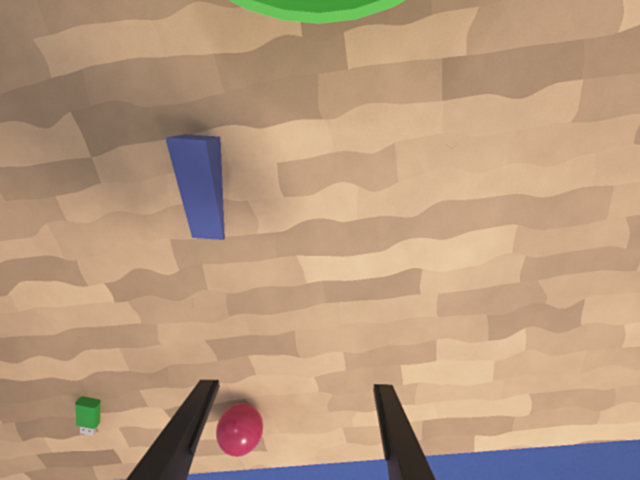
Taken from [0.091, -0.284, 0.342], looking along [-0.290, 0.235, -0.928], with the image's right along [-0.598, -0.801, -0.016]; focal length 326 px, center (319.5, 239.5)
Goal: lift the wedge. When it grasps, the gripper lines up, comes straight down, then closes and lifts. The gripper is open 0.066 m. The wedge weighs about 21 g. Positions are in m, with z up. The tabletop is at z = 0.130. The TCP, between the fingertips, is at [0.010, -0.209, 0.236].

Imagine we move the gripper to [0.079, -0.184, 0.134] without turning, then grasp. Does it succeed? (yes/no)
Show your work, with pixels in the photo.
Open fingertips: [168, 219] and [265, 221]
Their height above the table: 0.004 m
Way in: clear.
The fingers overlap it by 0.005 m from their tips.
Width at the pads: 0.021 m
Once gripped, the pads press on it about 5° from head-on.
Weight: about 21 g
Center of mass: [200, 178], 0.030 m horizontally from the middle of where it's gripped
The pads can hold that.
Answer: yes

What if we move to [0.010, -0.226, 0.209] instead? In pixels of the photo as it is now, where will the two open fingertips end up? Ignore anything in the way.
[261, 325] and [394, 328]

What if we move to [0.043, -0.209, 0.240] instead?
[157, 339] and [327, 343]

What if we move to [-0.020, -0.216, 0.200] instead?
[286, 360] and [405, 363]

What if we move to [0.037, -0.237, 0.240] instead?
[222, 314] and [399, 318]
